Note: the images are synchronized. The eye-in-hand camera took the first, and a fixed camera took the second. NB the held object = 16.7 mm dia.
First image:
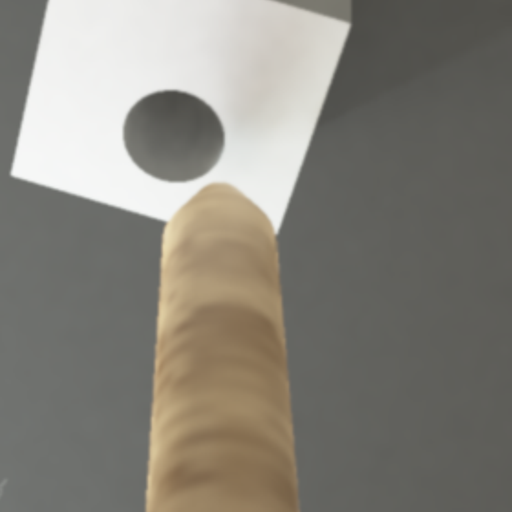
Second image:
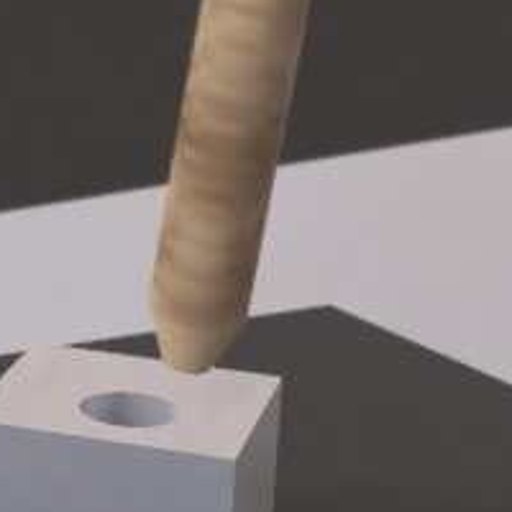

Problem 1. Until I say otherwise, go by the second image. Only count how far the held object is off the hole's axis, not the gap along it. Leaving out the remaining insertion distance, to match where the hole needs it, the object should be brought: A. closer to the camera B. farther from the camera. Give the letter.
B
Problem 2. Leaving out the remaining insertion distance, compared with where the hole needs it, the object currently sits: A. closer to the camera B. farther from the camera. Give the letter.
A
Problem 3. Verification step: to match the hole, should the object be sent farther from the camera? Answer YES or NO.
YES
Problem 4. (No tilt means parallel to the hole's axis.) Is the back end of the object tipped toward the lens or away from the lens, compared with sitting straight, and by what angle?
Toward the lens, 4°
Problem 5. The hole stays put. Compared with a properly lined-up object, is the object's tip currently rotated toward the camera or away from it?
The tip is rotated 4° away from the camera.
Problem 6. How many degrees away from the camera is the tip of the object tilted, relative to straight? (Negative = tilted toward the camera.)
4°
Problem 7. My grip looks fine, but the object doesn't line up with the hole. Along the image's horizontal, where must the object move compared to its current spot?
To the left of it.
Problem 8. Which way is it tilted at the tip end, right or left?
left
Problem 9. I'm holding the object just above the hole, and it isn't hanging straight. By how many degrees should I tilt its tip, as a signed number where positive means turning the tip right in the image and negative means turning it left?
7°
